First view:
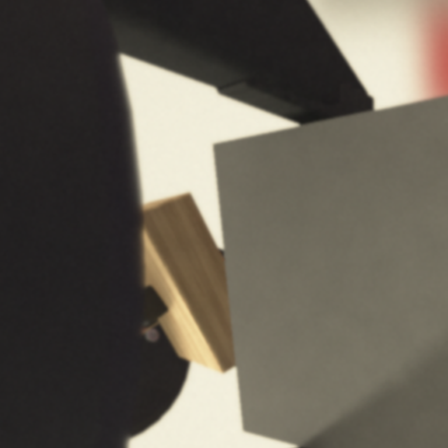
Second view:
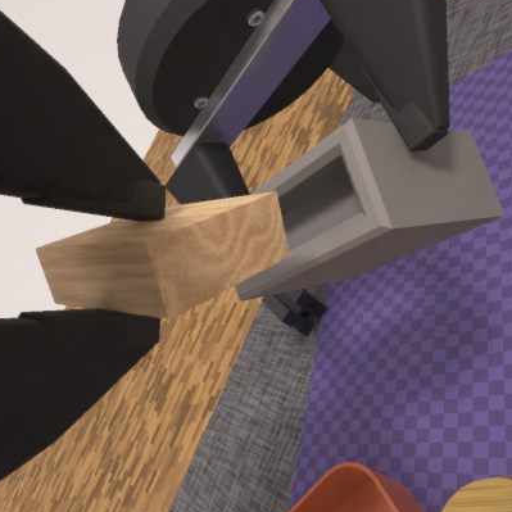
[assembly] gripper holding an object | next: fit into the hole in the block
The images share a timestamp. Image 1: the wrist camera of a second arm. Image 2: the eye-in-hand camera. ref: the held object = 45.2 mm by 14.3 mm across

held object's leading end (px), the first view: [208, 286]
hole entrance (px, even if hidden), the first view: [274, 289]
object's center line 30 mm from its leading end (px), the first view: [170, 282]
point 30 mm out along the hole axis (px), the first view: [196, 286]
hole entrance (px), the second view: [283, 222]
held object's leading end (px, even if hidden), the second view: [213, 229]
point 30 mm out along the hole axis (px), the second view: [197, 229]
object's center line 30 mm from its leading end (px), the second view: [115, 269]
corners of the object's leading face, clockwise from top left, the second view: [153, 210], [276, 193], [288, 252], [166, 255]
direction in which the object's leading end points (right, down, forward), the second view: [0.69, -0.38, 0.62]
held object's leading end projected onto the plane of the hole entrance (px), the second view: [283, 223]
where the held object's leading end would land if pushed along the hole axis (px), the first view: [275, 289]
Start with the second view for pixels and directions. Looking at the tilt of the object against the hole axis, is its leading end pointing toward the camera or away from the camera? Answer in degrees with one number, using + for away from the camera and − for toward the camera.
5
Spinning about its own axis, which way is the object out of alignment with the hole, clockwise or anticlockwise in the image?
It's out clockwise.
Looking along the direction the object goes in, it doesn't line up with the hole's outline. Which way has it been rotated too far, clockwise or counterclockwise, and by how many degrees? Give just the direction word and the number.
clockwise 21
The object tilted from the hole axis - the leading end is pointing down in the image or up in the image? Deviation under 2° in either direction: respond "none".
up
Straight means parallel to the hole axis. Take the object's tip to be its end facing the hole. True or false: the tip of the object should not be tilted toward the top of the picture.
True
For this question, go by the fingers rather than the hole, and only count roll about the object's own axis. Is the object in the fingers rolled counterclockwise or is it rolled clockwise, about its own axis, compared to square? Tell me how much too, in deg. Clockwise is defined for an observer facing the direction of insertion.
counterclockwise, 2°
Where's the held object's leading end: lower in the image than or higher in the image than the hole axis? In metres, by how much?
lower, 0.0003 m
